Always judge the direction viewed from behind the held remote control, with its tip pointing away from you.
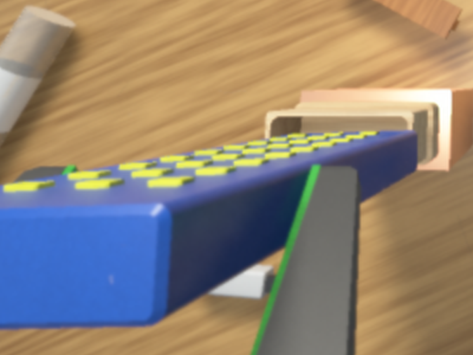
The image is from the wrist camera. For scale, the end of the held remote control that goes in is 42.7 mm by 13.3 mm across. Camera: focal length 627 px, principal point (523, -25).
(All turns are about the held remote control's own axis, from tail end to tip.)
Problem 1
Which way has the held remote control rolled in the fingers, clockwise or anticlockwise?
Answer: Anticlockwise

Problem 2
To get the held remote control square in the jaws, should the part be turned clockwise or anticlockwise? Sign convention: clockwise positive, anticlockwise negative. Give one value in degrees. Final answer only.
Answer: +2
